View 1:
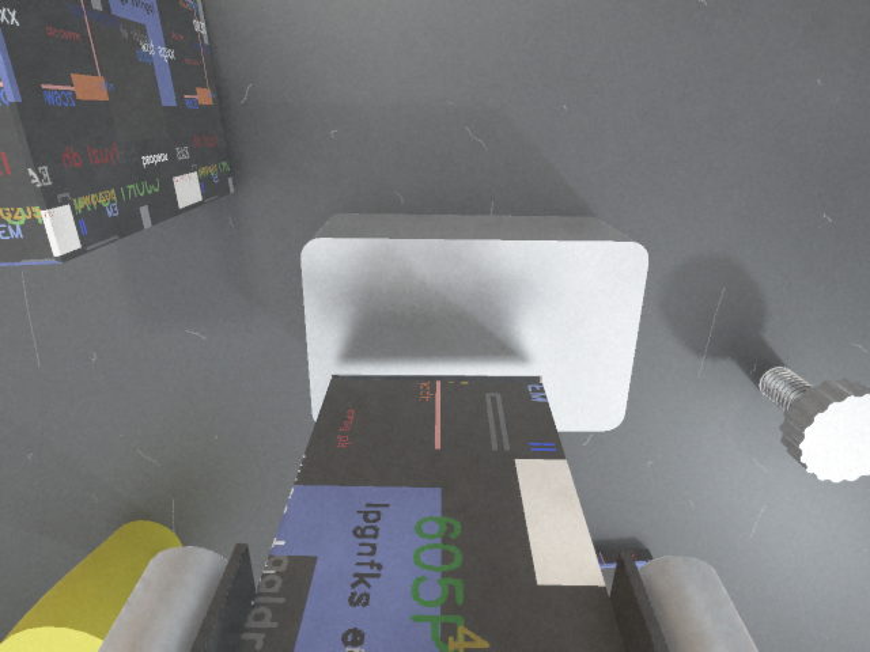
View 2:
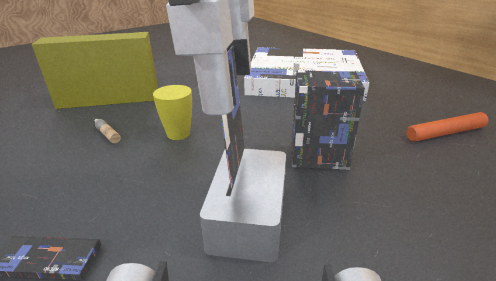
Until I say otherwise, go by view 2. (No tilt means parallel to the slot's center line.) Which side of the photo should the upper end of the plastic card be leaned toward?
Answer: The right.
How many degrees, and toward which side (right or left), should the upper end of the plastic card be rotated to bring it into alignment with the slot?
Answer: 4° to the right
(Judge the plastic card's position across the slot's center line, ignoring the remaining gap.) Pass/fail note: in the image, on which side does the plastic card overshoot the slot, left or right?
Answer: Right
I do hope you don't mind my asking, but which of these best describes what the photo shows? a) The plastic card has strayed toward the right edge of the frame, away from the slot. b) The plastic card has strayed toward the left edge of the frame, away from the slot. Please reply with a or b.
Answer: a
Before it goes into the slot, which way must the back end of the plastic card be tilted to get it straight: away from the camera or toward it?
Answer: The back end must be tilted 3° toward the camera.
